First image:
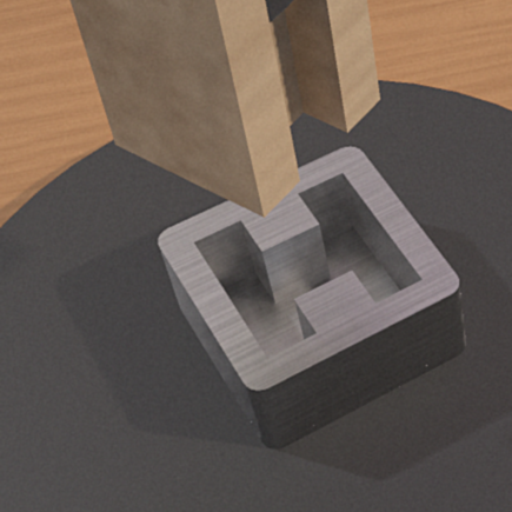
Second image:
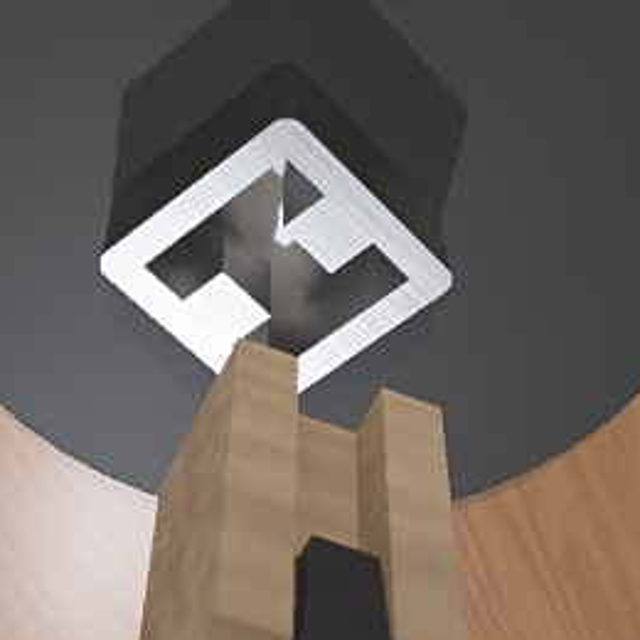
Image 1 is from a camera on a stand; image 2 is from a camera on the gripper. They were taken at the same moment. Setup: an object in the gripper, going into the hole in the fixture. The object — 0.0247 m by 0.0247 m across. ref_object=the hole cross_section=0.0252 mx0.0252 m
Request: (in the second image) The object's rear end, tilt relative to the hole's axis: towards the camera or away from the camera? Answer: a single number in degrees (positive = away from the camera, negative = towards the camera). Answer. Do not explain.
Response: -0.3
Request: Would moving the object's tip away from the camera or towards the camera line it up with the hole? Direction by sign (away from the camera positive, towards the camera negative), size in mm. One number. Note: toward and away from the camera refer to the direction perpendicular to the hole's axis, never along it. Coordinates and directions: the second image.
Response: -3
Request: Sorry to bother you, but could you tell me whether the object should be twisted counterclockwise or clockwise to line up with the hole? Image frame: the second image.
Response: Clockwise
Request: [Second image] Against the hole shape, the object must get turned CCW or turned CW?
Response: CW
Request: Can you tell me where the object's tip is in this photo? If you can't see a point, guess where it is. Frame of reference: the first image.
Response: (249,121)
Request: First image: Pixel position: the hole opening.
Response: (306,260)
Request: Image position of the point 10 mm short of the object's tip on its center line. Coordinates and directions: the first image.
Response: (237,66)
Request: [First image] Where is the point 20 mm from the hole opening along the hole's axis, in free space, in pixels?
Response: (286,171)
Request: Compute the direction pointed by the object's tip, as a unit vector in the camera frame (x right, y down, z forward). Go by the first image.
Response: [0.00, 0.66, 0.75]
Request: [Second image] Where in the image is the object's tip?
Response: (296,450)
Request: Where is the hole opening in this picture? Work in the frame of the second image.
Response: (276,272)
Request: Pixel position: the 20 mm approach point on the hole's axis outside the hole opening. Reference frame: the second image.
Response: (277,367)
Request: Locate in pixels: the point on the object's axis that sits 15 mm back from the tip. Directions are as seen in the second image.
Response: (294,544)
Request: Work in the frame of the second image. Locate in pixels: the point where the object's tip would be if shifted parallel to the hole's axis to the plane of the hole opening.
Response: (293,288)
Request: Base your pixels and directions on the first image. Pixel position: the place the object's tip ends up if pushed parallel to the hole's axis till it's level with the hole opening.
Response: (286,270)
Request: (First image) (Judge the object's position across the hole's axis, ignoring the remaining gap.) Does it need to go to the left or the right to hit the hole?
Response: right
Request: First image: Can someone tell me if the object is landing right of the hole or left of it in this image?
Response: It's landing left of it.
